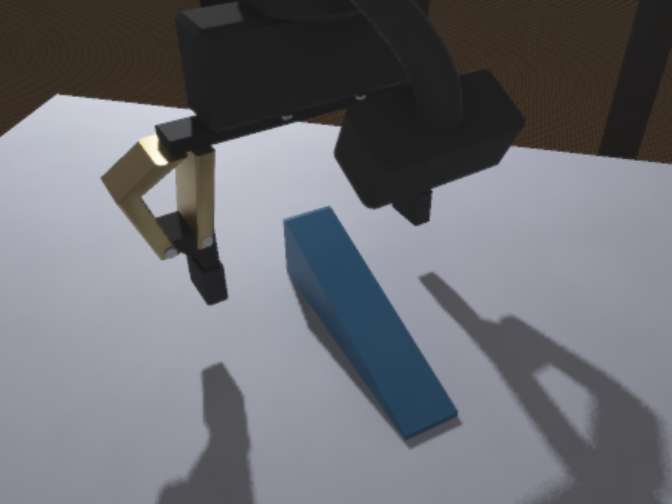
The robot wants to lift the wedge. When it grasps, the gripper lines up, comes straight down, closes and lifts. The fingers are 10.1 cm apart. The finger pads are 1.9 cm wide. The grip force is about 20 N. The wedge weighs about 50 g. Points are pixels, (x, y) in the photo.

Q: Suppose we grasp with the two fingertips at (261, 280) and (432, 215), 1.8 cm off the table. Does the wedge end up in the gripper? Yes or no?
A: Yes
